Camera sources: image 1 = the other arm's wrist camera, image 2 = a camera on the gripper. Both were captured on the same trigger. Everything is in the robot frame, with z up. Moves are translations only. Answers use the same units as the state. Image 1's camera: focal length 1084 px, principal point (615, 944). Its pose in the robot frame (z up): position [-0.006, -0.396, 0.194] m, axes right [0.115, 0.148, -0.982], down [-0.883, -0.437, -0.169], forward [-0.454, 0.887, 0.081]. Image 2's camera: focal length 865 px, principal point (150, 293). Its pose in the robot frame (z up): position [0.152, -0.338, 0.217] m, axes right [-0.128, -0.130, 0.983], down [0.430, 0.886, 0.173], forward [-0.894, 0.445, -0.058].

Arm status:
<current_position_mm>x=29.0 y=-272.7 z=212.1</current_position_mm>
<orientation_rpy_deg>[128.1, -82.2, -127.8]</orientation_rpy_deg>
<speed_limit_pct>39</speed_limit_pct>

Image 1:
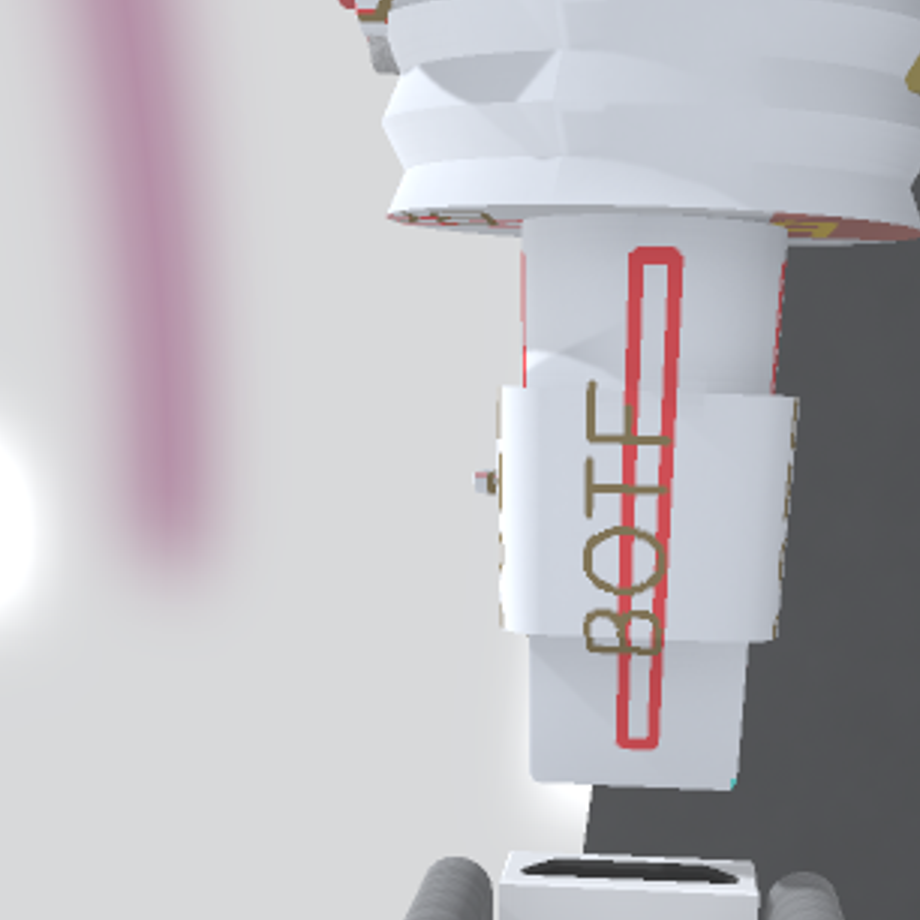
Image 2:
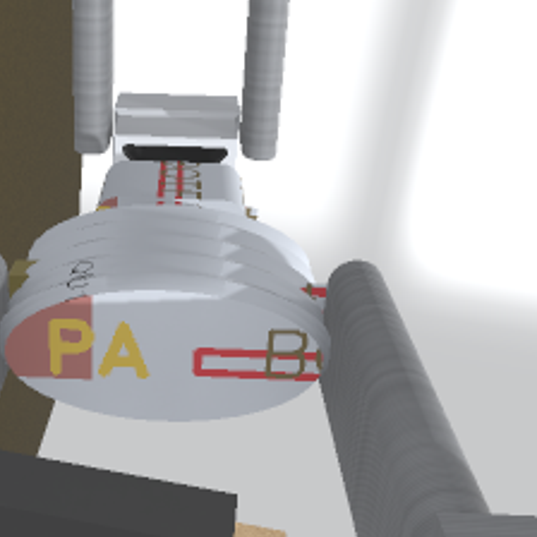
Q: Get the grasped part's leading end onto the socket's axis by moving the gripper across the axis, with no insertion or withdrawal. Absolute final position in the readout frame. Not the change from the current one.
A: x=29.0 y=-272.6 z=212.0
